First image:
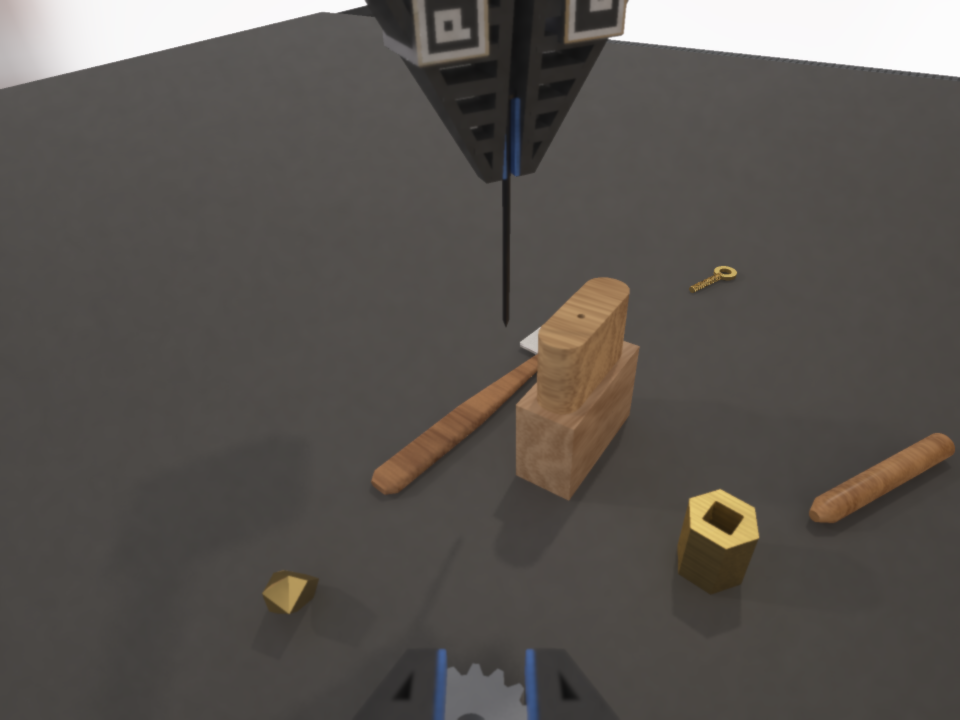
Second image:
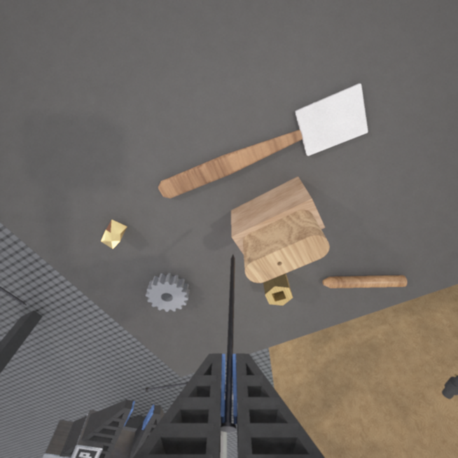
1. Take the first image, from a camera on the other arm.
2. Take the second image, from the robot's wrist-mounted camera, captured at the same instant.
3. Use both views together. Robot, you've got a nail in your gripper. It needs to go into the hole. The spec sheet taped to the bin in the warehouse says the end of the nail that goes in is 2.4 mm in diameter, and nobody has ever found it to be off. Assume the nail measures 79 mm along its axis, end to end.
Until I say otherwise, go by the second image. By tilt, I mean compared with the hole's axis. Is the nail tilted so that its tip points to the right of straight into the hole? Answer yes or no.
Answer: yes

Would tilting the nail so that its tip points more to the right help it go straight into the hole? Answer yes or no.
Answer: no

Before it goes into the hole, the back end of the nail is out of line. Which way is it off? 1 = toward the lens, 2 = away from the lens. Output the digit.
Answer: 2

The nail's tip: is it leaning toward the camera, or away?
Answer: toward

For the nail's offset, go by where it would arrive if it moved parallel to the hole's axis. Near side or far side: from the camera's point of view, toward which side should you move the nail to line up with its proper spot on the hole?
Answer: Far side

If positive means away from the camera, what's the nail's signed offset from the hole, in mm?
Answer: -11 mm

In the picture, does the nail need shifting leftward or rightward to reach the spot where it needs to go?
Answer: It needs shifting rightward.

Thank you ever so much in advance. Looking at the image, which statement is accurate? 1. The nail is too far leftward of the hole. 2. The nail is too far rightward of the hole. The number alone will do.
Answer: 1
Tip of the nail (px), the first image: (505,327)
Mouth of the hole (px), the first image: (581,316)
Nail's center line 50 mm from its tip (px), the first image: (506,195)
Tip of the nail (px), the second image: (233,254)
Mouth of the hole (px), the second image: (279,263)
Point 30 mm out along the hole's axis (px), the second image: (290,304)
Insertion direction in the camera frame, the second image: [0.00, -0.52, 0.85]
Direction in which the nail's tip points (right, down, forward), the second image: [0.03, -0.60, 0.80]
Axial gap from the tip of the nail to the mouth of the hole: 0 mm
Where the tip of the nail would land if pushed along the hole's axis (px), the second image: (233,254)
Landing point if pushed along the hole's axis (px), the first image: (505,327)
